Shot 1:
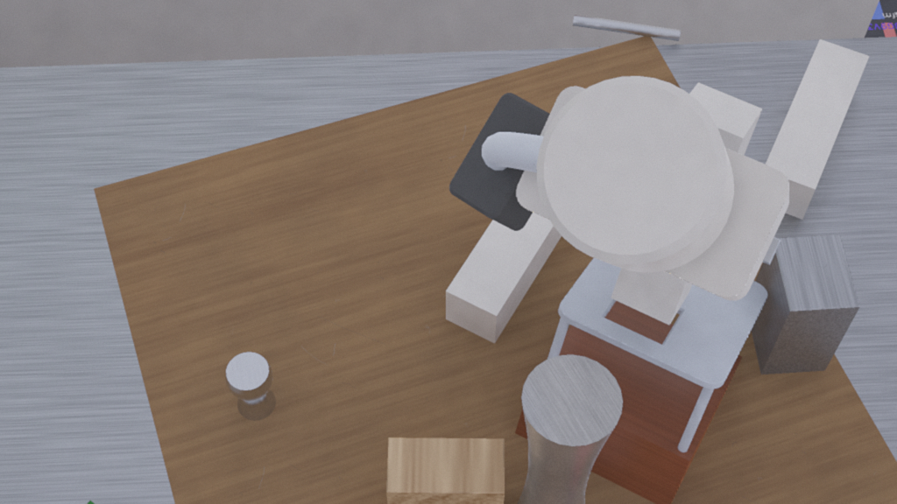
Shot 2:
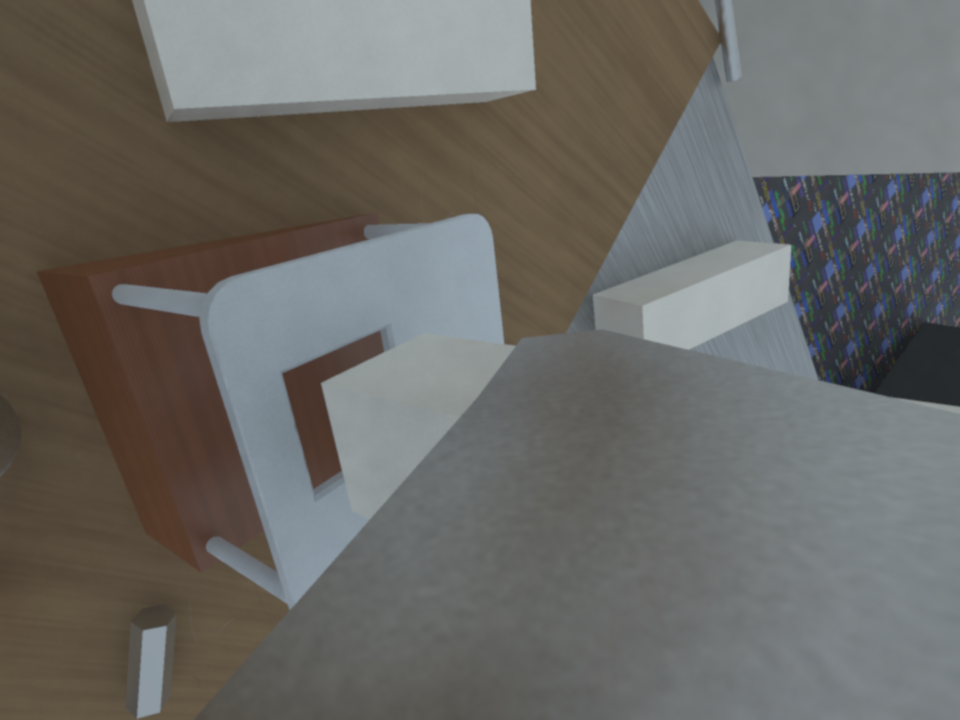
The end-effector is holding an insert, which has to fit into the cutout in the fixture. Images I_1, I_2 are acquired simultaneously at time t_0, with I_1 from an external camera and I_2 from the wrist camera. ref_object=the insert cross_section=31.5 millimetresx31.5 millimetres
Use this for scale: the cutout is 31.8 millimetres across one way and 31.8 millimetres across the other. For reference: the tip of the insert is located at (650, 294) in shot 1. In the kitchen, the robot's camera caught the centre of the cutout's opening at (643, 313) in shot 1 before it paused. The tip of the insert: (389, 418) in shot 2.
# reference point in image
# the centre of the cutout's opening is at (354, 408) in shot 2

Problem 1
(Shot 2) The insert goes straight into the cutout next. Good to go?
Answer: Yes. It's lined up and straight, so guide it straight in.
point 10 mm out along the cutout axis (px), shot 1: (649, 298)
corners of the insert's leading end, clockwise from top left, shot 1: (632, 266), (689, 292), (669, 325), (610, 297)
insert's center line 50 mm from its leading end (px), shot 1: (679, 216)
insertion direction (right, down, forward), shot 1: [-0.18, 0.77, 0.61]
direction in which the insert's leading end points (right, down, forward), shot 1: [-0.18, 0.77, 0.61]
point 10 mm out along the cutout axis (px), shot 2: (382, 416)
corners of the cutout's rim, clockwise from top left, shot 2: (284, 373), (388, 327), (408, 435), (317, 496)
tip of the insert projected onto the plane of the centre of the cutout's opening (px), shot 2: (354, 408)
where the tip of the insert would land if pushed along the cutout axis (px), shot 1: (643, 313)
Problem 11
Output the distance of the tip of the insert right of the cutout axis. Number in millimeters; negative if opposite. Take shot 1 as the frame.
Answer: 0.0
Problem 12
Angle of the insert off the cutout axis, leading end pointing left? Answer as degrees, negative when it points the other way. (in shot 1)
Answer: 0.2
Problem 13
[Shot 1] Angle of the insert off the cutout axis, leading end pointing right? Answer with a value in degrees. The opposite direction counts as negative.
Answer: -0.2
